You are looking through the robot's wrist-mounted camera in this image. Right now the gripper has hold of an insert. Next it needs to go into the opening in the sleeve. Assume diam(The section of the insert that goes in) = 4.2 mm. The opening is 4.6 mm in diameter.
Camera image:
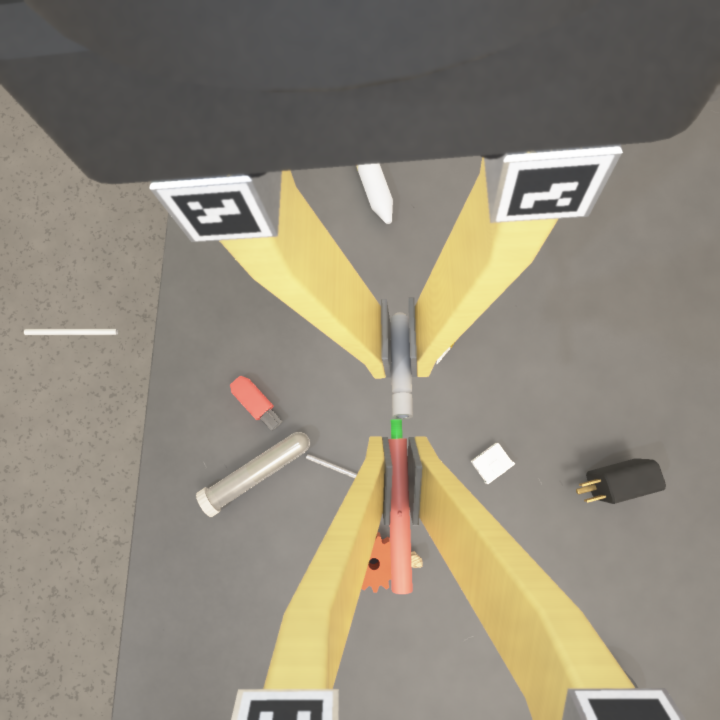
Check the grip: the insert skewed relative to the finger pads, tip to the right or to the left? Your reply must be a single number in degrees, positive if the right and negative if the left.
-2

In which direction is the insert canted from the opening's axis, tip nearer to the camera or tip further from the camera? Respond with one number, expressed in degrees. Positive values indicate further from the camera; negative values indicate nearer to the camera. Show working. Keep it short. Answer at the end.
If it were straight, the insert would be seen about 75° from end-on
It's seen about 89° from end-on
Its rear end leans 89 - 75 = 14° further from the camera, so its tip points nearer to the camera
Answer: -14

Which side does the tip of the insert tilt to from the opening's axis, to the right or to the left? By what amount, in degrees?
0°
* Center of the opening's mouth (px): [402, 416]
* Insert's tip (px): [396, 419]
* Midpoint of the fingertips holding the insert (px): [397, 463]
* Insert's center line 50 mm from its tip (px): [401, 559]
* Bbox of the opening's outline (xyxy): [396, 414, 408, 418]
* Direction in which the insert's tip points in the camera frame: [-0.02, -0.99, 0.14]

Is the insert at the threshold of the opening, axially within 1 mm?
Yes
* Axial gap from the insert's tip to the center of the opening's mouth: 0.6 mm
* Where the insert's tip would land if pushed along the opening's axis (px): [396, 417]
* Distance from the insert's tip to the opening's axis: 3.0 mm
